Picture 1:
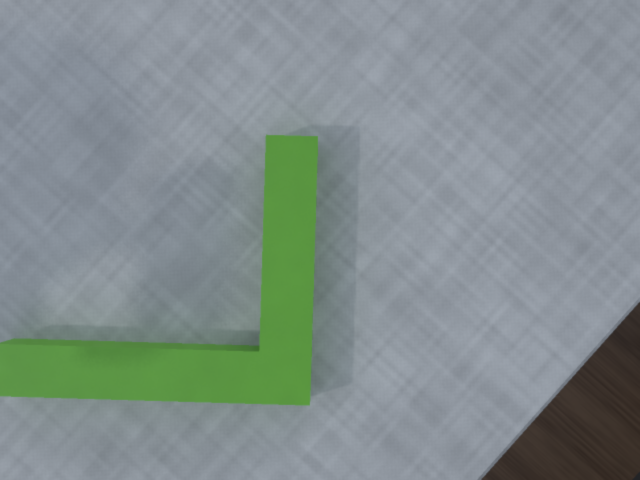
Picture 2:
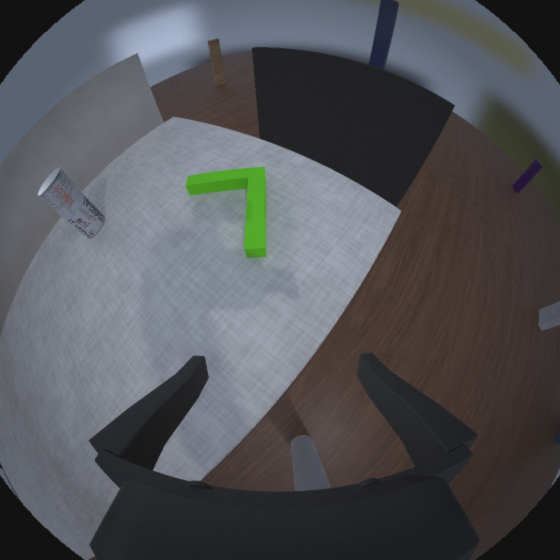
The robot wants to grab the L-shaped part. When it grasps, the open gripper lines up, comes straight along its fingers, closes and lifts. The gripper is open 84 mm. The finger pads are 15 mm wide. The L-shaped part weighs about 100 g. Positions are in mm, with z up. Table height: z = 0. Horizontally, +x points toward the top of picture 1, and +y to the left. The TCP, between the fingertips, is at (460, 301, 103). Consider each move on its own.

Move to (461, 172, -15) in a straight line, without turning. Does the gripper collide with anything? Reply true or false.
true

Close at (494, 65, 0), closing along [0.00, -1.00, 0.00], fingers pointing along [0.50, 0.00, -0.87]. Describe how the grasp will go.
A finger hits the L-shaped part on the way in.

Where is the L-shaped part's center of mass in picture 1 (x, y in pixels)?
(211, 319)

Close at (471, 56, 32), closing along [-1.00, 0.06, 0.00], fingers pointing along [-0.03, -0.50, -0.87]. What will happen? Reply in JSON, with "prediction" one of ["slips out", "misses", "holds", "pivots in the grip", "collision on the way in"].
{"prediction": "misses"}

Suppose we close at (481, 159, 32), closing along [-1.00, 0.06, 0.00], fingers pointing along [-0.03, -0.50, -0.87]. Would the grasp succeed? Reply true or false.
false

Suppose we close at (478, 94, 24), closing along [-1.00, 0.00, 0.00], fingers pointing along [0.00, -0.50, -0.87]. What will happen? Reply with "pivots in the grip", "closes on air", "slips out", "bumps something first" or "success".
success

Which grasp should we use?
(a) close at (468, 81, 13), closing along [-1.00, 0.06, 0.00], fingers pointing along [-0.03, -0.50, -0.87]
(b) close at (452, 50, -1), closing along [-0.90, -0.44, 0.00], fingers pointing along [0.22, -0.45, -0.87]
(a)

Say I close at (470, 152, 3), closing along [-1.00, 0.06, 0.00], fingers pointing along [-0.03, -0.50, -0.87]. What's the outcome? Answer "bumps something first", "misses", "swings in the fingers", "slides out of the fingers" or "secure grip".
bumps something first
